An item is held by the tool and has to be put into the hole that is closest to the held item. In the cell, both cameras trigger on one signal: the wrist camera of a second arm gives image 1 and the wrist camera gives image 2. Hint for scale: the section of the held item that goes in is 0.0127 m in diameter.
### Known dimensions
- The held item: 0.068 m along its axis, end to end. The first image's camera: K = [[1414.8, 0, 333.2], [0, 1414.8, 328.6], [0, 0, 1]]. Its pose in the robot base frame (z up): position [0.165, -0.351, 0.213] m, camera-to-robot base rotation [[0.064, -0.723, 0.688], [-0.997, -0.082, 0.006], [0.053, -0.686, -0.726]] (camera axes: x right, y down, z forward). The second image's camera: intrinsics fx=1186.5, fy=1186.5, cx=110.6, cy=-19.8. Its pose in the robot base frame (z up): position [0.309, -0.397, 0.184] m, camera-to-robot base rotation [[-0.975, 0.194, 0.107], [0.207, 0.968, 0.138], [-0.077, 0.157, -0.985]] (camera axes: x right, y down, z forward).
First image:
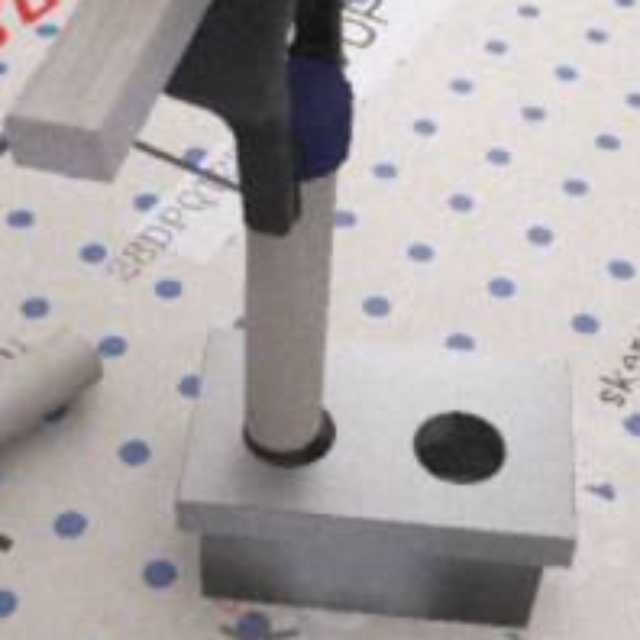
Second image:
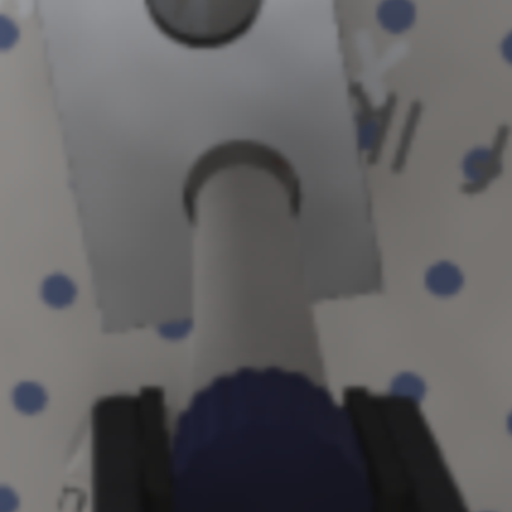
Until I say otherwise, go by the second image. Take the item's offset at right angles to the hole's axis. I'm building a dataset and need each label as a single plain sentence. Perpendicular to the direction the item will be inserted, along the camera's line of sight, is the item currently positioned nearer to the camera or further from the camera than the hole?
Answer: It is positioned further from the camera.
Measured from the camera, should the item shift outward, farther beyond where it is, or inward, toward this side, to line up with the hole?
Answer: Inward
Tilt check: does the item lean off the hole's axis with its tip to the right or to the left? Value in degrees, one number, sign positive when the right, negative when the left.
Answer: 0
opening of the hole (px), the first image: (289, 430)
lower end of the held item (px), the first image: (282, 423)
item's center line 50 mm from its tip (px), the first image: (290, 195)
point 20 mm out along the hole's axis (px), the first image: (293, 349)
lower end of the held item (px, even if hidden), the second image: (242, 208)
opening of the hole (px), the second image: (242, 196)
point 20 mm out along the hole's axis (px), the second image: (247, 253)
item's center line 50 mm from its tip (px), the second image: (259, 398)
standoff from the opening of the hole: 1 mm
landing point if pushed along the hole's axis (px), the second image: (242, 204)
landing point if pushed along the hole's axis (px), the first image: (282, 429)
